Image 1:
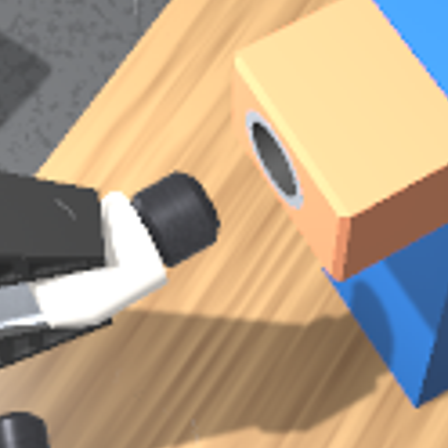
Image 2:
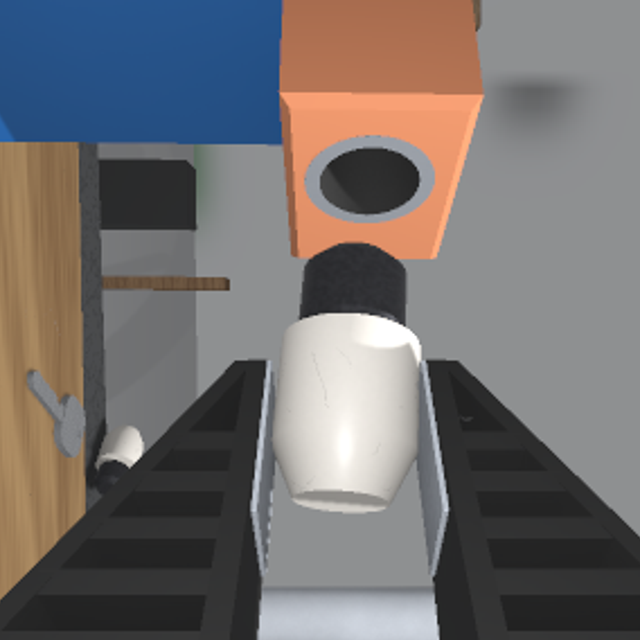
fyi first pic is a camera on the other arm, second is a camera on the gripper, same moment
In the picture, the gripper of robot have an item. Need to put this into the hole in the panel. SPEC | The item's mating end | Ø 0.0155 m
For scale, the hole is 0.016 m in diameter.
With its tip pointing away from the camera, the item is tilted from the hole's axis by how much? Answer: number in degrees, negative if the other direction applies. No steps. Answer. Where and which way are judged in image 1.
-3.5

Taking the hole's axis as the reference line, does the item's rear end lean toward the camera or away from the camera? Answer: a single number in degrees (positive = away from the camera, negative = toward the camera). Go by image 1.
3.5

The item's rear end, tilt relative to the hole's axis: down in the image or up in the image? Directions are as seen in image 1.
down

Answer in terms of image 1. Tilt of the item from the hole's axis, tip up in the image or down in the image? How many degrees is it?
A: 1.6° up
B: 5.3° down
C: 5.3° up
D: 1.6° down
A

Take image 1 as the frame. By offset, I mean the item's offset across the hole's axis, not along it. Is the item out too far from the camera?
Yes

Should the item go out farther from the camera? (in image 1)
No

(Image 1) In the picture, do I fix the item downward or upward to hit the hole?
Fix it upward in the picture.

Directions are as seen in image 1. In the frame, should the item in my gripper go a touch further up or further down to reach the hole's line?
up
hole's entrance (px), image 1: (273, 159)
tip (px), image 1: (205, 200)
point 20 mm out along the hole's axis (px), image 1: (183, 207)
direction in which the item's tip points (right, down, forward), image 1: [0.86, -0.44, 0.24]
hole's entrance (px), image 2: (369, 183)
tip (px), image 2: (355, 263)
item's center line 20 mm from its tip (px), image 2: (348, 385)
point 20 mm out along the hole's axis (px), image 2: (372, 291)
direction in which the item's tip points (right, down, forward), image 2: [0.07, -0.92, 0.39]
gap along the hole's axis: 15 mm
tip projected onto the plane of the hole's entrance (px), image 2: (354, 182)
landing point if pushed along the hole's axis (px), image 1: (273, 165)
